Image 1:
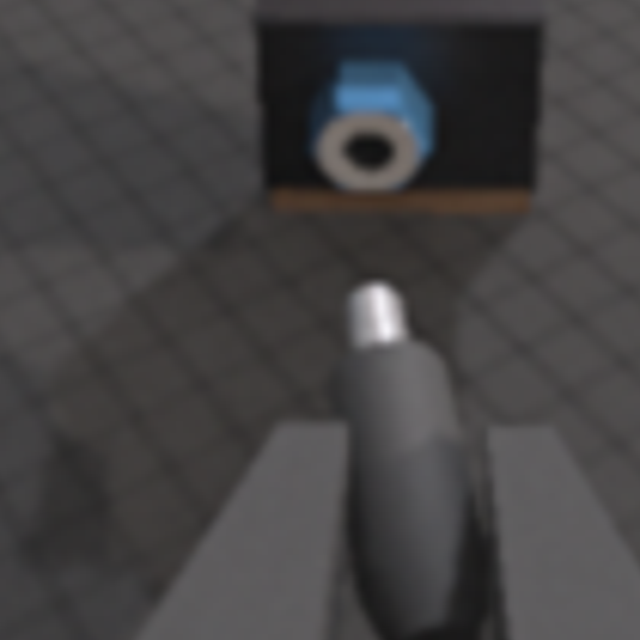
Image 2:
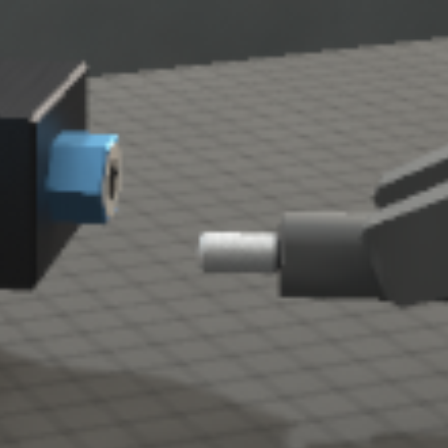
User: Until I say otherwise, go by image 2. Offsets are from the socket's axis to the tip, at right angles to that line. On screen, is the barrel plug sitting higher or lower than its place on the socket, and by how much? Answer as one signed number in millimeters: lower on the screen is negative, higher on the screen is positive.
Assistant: -9 mm
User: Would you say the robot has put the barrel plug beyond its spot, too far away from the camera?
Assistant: Yes
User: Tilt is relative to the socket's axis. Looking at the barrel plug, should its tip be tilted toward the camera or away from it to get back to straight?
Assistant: away
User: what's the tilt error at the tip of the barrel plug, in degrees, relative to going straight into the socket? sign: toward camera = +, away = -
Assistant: +9°
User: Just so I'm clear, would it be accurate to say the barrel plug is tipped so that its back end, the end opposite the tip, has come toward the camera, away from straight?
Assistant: No
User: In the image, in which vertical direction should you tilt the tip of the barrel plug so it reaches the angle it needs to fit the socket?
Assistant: Up
